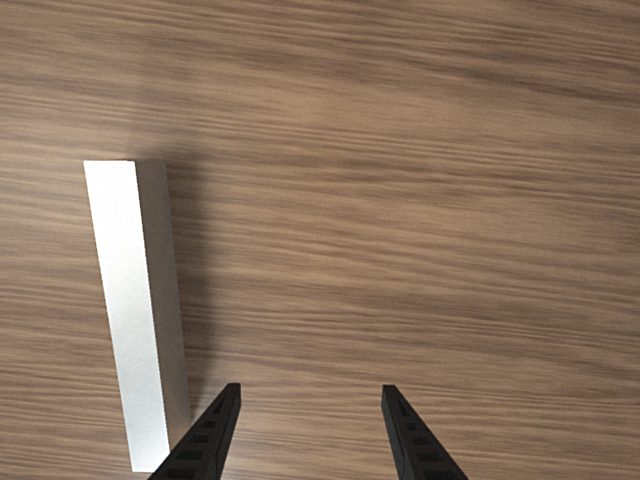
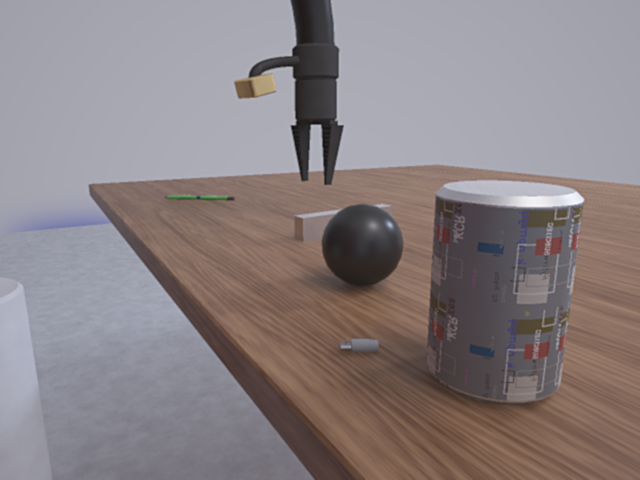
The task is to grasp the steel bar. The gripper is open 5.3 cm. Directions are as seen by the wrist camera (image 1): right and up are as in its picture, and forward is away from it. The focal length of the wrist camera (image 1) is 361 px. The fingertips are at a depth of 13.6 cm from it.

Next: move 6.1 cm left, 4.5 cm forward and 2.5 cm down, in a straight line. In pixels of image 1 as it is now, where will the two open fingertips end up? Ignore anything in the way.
(139, 404) and (245, 405)

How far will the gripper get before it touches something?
About 6.0 cm
